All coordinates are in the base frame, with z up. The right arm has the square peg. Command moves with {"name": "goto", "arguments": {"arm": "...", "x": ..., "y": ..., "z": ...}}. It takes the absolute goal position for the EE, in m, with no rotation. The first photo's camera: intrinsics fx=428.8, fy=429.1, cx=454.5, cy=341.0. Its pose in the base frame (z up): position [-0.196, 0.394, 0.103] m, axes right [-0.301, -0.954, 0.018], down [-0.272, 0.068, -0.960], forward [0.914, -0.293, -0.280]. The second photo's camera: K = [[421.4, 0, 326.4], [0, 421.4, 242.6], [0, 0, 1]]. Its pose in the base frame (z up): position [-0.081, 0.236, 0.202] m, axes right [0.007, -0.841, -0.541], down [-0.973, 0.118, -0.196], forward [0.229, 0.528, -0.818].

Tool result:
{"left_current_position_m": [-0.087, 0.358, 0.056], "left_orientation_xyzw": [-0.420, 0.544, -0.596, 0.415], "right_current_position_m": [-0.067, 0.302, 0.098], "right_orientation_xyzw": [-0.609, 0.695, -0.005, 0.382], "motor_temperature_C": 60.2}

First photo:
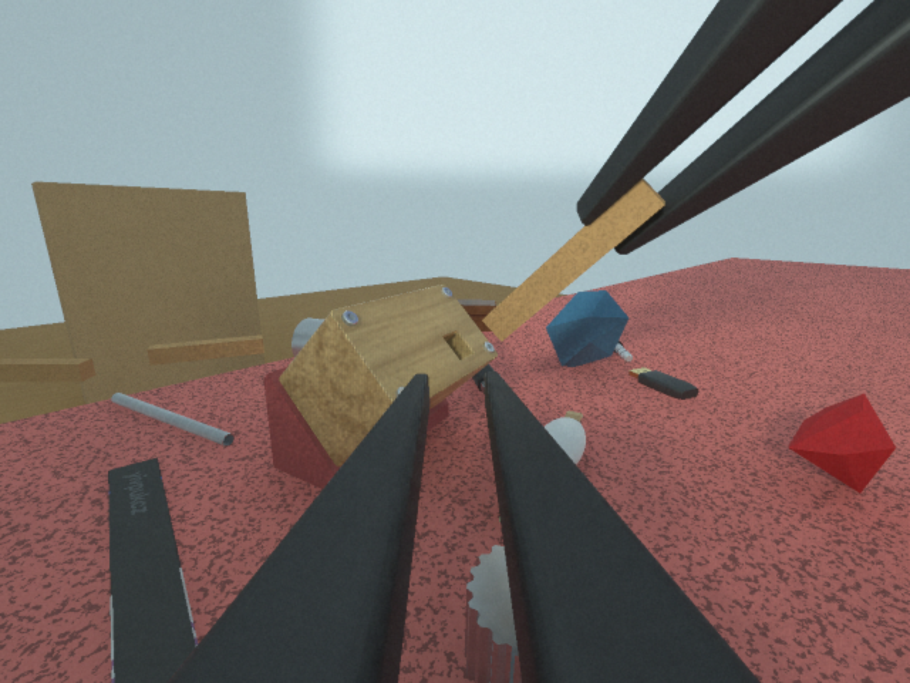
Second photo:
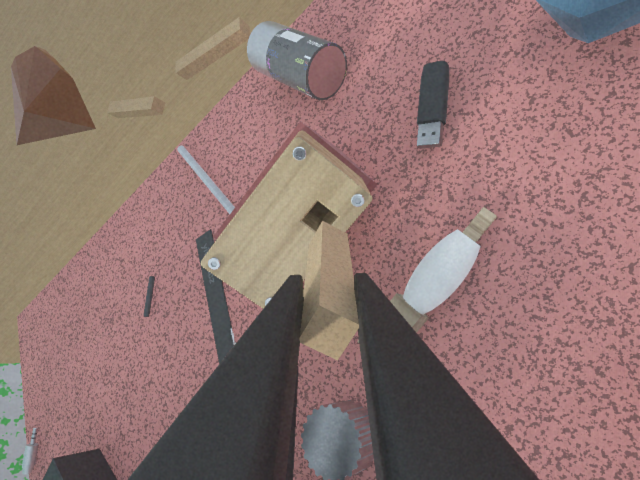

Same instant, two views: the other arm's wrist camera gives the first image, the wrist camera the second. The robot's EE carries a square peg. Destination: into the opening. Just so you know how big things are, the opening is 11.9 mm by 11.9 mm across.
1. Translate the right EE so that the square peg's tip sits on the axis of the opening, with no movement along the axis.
{"name": "goto", "arguments": {"arm": "right", "x": -0.065, "y": 0.304, "z": 0.101}}
